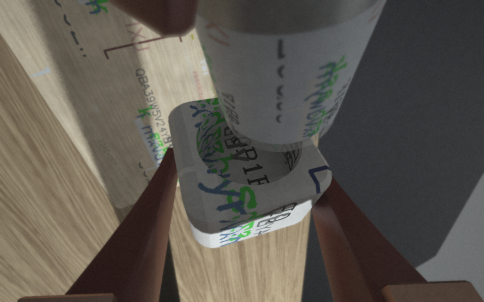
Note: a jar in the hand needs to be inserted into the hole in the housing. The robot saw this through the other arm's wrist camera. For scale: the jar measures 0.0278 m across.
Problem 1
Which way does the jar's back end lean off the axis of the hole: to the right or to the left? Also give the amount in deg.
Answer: 9° left

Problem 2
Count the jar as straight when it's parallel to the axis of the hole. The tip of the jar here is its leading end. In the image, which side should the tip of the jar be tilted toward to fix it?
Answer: Left

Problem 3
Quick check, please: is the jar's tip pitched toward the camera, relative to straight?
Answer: No

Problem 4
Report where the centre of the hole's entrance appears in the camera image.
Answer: (249, 137)

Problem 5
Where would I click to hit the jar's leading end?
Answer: (277, 107)

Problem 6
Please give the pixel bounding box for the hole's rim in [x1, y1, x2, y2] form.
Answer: [195, 102, 302, 184]

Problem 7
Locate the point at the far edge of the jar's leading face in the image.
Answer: (282, 72)

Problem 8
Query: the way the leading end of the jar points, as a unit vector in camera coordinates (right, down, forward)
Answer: [0.13, 0.43, 0.89]

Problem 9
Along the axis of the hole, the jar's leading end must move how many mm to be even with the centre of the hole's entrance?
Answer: 13 mm

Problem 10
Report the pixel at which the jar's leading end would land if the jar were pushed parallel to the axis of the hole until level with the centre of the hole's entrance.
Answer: (268, 140)

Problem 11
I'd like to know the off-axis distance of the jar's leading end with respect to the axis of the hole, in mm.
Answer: 6
